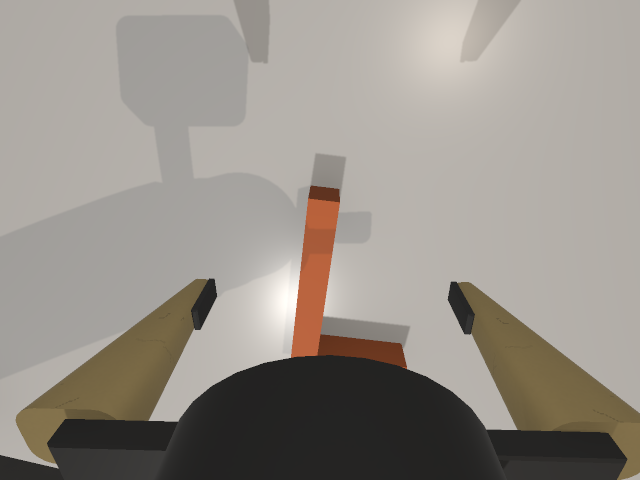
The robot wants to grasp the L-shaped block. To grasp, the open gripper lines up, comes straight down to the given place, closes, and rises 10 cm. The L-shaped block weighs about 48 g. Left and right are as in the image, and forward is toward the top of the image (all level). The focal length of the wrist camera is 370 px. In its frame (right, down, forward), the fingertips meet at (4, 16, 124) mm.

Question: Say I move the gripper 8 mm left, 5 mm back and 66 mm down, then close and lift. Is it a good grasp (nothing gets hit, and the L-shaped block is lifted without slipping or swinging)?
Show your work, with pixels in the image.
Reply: Open fingertips: (238, 223) and (393, 224)
Their height above the table: 17 mm
Way in: clear.
The fingers overlap it by 4 mm from their tips.
Width at the pads: 15 mm
Once gripped, the pads press on it about 5° from head-on.
Weight: about 48 g
Center of mass: (328, 312), 60 mm horizontally from the middle of where it's gripped
The pads can hold that.
Answer: Yes.

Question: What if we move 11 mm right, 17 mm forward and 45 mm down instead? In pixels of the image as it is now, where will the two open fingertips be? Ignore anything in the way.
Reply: (266, 197) and (451, 198)

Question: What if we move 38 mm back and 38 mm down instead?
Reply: (248, 311) and (414, 313)

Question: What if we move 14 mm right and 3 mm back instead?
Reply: (257, 294) and (489, 297)

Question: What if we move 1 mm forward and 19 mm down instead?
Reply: (230, 258) and (434, 260)

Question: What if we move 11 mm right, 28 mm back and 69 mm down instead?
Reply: (280, 261) and (426, 263)

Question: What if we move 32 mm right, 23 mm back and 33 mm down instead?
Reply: (314, 292) and (493, 295)
